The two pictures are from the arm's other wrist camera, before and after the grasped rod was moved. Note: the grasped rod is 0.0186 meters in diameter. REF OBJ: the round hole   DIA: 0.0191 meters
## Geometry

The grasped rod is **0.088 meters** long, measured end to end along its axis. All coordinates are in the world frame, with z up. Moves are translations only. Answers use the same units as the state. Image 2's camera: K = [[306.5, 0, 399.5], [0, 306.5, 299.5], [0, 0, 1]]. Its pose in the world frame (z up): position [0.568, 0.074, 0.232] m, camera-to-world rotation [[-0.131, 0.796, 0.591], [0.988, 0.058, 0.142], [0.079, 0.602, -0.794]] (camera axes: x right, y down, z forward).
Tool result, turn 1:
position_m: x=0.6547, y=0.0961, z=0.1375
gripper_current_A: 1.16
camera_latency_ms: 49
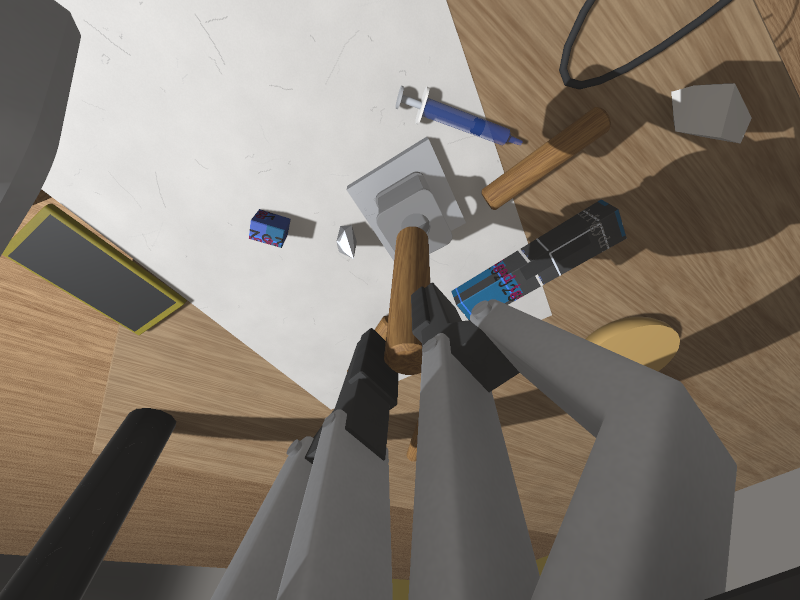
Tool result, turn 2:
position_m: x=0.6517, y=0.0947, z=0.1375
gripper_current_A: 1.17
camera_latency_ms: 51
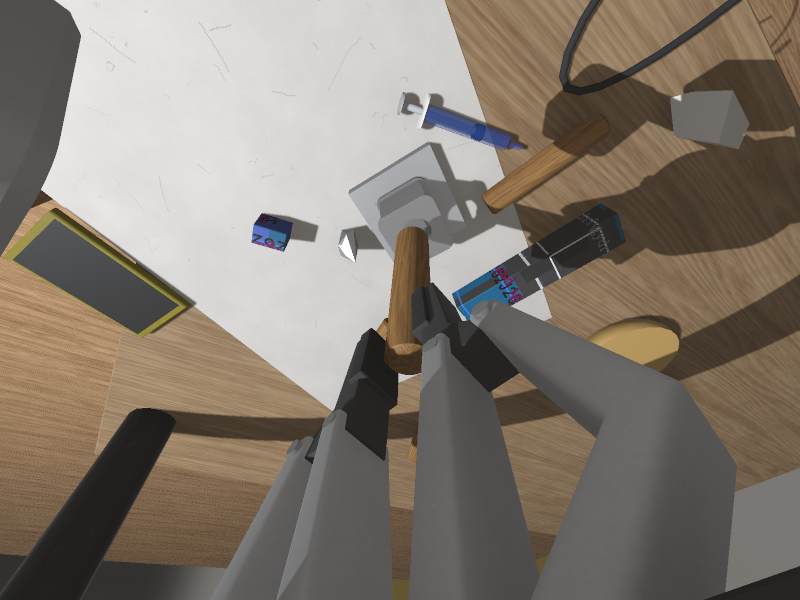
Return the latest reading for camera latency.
51 ms
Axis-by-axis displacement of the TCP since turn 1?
x=-0.0030, y=-0.0014, z=0.0000
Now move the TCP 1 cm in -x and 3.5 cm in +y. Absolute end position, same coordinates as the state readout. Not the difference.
x=0.6417, y=0.1297, z=0.1375
